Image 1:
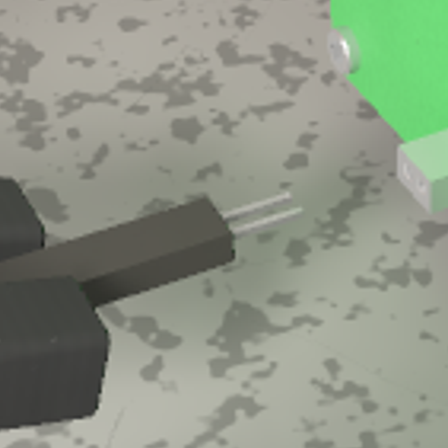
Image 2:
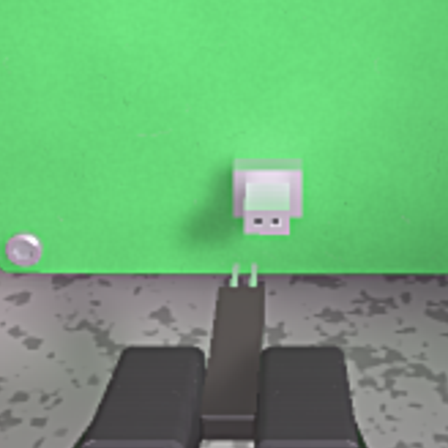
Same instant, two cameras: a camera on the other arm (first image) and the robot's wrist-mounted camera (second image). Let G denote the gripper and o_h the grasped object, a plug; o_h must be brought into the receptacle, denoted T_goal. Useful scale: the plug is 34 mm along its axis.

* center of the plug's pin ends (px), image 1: (296, 204)
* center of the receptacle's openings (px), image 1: (413, 179)
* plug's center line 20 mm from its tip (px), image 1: (101, 267)
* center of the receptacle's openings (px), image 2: (266, 222)
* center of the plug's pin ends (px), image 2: (245, 266)
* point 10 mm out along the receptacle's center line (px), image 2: (265, 257)
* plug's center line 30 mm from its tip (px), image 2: (230, 404)
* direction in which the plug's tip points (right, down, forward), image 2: [0.02, -0.42, 0.91]
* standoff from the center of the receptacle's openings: 1.2 cm
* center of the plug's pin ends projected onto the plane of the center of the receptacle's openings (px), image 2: (248, 225)
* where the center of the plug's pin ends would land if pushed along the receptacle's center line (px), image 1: (400, 168)

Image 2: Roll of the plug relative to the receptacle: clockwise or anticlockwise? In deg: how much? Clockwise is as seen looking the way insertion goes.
Hard to tell from this view: probably between 14 degrees clockwise and 16 degrees anticlockwise. A closer look or another angle would help.

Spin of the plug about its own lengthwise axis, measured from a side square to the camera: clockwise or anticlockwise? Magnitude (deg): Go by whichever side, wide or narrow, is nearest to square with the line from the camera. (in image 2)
Unclear from this view: somewhere between 16 degrees clockwise and 17 degrees anticlockwise. I'd look again from closer, or from another side.

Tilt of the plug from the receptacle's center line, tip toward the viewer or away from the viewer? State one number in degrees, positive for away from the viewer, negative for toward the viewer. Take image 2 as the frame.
0

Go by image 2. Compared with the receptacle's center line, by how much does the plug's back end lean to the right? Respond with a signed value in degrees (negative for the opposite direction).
-1

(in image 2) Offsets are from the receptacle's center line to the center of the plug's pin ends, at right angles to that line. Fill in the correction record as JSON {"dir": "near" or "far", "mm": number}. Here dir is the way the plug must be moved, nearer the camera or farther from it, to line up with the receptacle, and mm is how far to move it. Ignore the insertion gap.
{"dir": "near", "mm": 1}
